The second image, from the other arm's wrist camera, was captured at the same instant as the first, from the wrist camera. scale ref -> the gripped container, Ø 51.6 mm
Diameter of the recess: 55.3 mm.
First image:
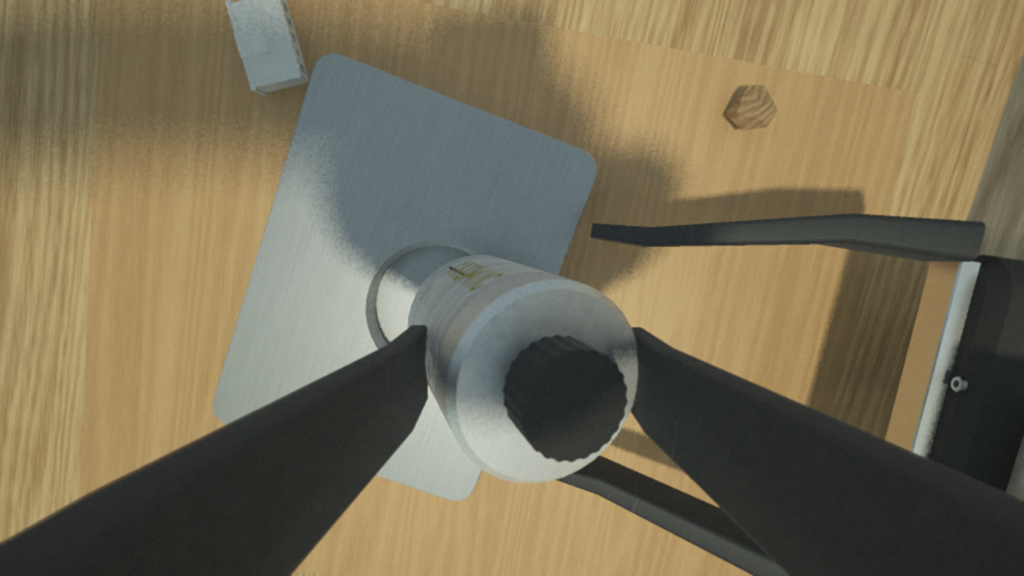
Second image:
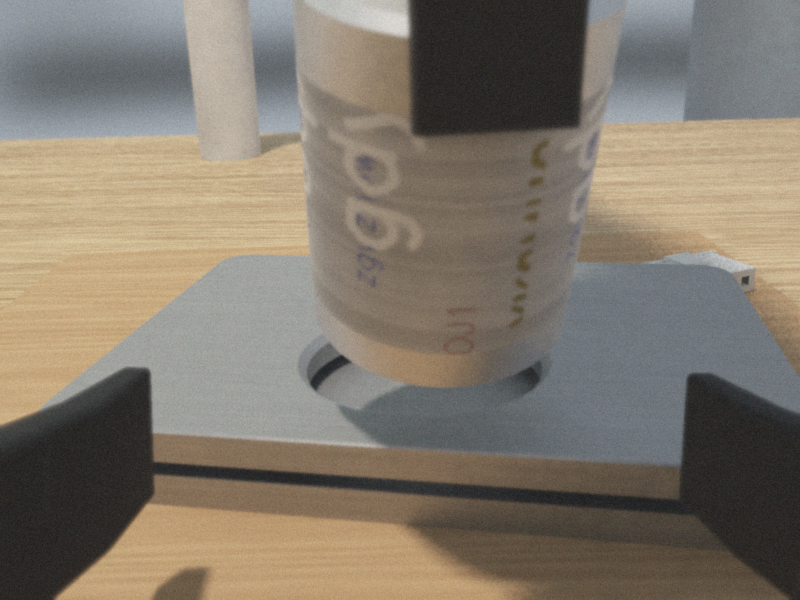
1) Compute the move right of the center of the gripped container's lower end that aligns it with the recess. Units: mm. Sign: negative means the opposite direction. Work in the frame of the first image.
-17.6
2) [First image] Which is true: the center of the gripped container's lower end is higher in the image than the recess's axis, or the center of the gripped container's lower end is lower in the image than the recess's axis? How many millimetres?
0.2 mm lower
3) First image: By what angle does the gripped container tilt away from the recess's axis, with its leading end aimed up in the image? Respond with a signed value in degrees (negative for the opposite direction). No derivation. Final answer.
1
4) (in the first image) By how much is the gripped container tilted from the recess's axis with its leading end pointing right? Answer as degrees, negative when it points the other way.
-19
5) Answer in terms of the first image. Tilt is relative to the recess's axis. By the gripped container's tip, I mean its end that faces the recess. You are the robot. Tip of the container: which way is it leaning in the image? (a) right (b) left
b
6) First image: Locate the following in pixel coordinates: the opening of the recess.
(437, 312)
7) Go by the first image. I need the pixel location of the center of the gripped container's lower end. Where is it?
(476, 323)
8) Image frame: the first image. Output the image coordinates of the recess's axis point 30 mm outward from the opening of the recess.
(424, 329)
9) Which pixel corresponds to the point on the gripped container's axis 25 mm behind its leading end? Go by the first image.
(497, 340)
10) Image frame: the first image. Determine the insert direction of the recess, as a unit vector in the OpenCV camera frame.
[-0.01, -0.14, 0.99]
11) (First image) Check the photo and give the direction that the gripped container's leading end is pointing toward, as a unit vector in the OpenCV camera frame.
[-0.34, -0.15, 0.93]
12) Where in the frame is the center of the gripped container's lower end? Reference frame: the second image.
(438, 304)
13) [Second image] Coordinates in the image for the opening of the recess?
(423, 356)
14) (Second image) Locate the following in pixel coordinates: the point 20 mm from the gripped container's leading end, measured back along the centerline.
(443, 224)
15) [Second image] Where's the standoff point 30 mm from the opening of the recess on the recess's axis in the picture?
(421, 233)
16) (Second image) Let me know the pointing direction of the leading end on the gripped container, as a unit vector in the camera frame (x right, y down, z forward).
[-0.01, 0.77, 0.64]
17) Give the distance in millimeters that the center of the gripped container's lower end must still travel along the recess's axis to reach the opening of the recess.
19.5 mm
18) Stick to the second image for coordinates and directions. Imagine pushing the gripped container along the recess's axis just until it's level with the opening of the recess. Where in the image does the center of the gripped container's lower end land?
(439, 389)
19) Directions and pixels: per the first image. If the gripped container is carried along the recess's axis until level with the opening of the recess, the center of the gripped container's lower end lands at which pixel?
(479, 312)
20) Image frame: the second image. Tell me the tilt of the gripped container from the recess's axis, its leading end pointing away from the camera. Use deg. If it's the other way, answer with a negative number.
19
